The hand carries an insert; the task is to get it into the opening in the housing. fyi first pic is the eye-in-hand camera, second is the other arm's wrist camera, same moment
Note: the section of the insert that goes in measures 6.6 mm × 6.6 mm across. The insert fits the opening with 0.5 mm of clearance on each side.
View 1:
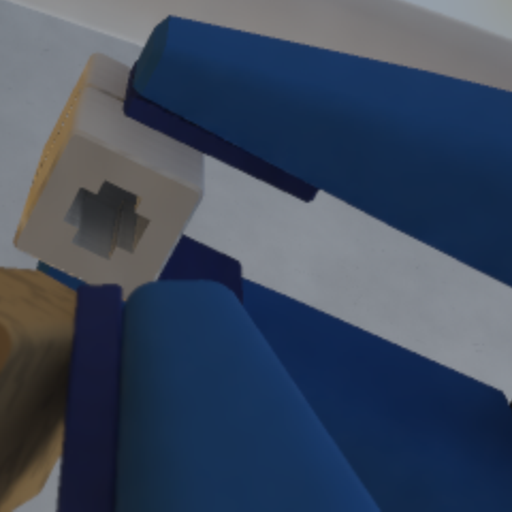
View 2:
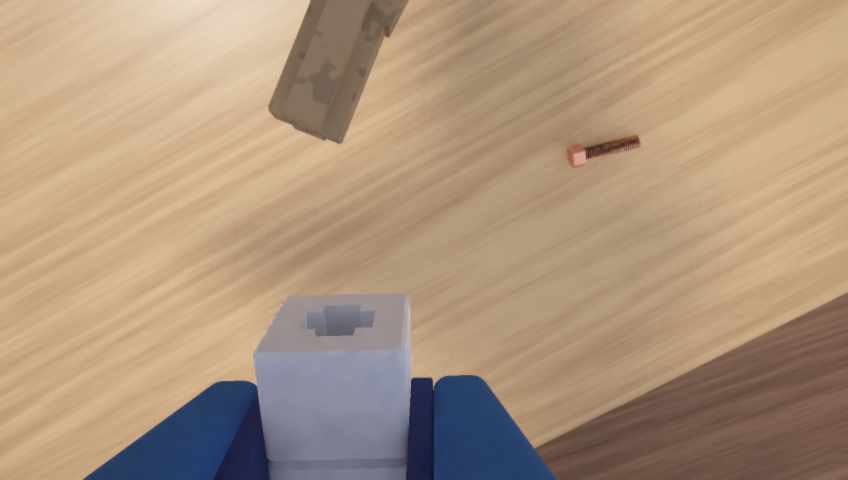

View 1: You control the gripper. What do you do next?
Tilt the insert's tail end 11 deg right and 28 deg away from the camera, pivoting on its tip. Shift the insert 3 mm left and 2 mm towards the camera. Then push it straight in.
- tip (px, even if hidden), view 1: (119, 358)
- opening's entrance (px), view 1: (106, 220)
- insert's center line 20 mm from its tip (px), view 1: (63, 373)
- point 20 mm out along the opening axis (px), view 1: (86, 330)
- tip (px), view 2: (305, 128)
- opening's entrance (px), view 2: (338, 319)
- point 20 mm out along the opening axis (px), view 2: (322, 126)
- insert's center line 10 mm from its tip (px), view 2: (346, 24)
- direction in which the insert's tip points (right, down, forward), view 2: [-0.36, 0.93, -0.04]
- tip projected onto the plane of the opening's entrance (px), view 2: (324, 334)
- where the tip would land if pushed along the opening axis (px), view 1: (134, 242)
